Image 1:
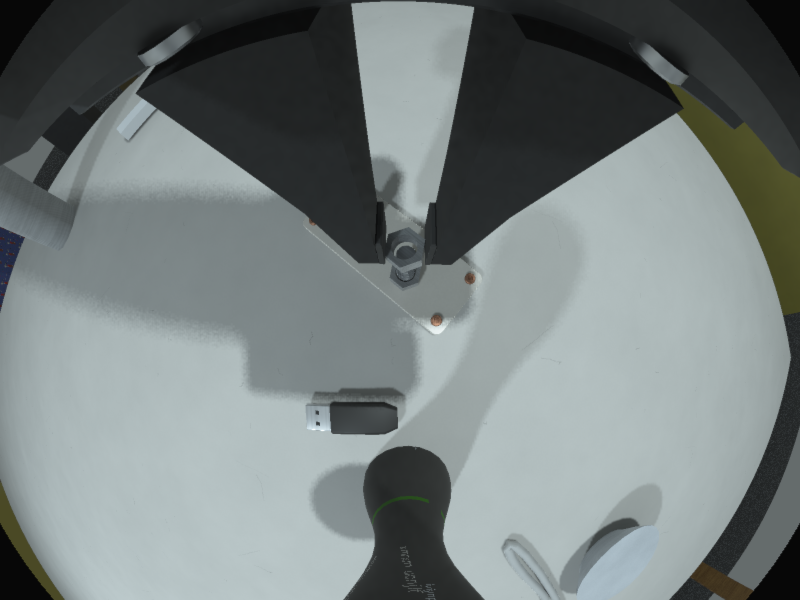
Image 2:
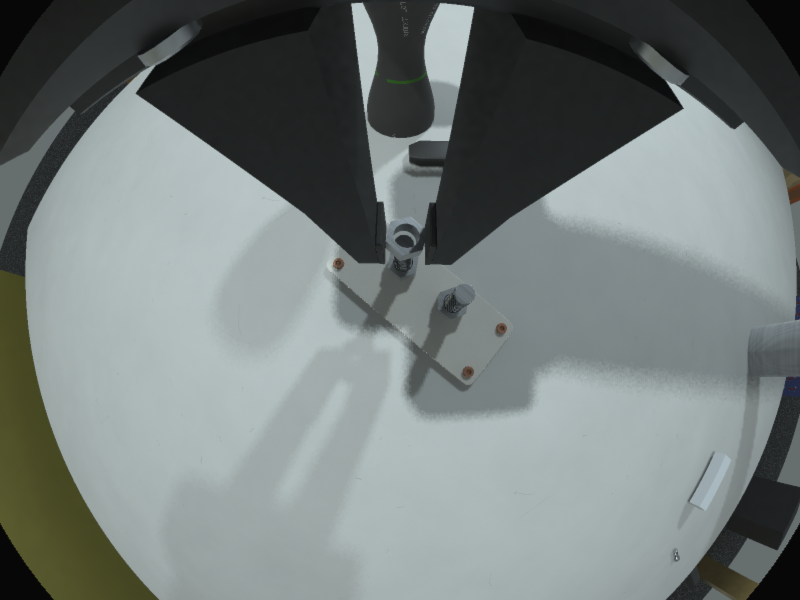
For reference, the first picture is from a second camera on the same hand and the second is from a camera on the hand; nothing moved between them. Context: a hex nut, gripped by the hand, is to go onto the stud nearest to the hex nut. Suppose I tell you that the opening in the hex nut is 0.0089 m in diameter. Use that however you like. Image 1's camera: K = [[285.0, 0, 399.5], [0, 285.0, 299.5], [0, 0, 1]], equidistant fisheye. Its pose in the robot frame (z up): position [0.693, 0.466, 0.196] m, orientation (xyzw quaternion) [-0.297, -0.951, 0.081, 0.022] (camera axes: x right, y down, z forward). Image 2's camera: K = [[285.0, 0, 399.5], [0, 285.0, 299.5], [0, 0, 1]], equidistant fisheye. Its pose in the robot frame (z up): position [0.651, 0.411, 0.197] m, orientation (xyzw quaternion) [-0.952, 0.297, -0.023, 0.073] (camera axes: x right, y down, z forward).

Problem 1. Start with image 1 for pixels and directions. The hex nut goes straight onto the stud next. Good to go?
No. Tilt the hex nut's top 6 degrees right, pivoting on its bottom. Then slide it straight on.

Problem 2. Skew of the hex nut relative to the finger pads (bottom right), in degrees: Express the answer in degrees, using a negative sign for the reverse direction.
7
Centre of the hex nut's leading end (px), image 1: (406, 253)
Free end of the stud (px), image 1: (406, 255)
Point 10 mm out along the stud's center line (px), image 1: (406, 245)
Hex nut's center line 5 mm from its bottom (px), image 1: (404, 248)
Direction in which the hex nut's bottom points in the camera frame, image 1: [0.12, 0.17, 0.98]
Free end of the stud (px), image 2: (403, 244)
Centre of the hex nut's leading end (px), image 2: (403, 242)
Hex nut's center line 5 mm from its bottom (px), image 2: (405, 237)
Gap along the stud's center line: 0.2 cm
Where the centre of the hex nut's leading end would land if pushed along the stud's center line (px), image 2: (403, 244)
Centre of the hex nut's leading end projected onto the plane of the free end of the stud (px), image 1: (406, 255)
